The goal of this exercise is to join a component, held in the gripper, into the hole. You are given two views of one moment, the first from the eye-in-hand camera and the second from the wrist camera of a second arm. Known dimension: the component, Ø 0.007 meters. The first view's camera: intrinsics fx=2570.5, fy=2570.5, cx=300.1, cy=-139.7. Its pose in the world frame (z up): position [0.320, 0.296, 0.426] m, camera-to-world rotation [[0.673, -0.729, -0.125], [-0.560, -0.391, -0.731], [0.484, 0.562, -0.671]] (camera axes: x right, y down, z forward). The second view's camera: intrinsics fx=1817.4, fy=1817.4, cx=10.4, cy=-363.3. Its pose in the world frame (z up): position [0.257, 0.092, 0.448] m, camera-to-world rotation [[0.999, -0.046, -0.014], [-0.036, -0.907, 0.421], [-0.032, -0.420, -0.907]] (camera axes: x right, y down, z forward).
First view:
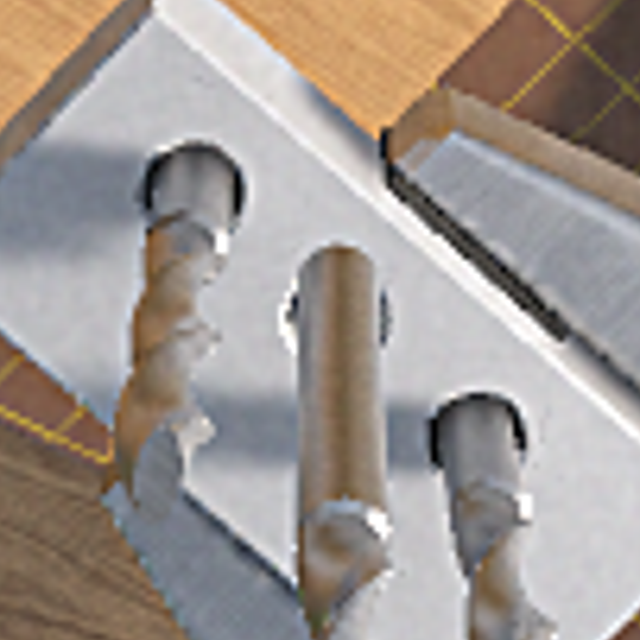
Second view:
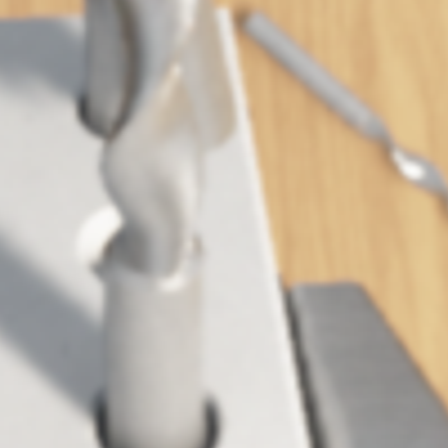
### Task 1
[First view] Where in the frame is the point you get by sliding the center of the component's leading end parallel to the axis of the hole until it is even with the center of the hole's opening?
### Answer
(336, 245)

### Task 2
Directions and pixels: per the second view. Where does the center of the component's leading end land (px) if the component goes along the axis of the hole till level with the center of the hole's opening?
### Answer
(196, 203)

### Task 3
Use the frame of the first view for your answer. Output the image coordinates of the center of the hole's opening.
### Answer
(336, 318)

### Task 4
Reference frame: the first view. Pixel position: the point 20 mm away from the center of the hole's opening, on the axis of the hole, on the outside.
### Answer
(340, 403)

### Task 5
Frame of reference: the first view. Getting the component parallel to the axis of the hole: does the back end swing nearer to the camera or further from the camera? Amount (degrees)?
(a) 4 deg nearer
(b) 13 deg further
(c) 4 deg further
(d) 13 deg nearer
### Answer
d

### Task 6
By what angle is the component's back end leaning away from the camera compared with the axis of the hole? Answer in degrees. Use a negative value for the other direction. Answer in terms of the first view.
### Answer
13

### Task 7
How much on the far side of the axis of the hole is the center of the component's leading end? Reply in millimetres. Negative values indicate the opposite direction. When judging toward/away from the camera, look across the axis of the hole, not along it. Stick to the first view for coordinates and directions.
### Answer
-6.8

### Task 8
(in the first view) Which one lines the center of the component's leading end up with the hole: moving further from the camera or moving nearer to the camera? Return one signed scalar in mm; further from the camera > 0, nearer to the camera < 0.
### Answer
6.8

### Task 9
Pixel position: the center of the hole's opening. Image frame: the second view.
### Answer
(139, 246)

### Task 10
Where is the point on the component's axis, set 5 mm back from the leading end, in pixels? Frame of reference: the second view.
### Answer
(186, 84)

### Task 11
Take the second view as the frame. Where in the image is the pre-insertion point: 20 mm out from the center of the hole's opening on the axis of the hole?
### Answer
(134, 44)

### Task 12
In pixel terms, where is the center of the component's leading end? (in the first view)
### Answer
(337, 275)

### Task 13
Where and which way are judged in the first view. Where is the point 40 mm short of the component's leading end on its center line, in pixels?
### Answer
(344, 570)

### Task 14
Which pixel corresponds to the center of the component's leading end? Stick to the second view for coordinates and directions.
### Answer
(196, 127)

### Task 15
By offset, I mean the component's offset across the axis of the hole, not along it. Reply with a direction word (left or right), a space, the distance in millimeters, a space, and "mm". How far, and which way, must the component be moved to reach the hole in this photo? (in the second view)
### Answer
left 4.7 mm
